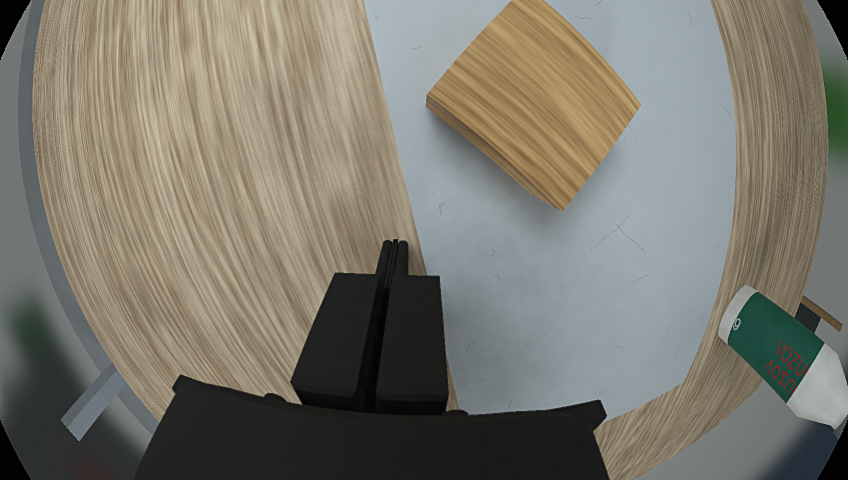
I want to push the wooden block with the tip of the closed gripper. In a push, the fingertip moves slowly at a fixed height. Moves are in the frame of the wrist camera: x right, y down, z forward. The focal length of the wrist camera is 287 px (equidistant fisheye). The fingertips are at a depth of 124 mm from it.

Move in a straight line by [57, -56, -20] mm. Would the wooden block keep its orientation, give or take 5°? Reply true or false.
false

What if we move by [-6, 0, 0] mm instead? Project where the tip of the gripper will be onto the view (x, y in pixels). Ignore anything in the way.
[381, 260]
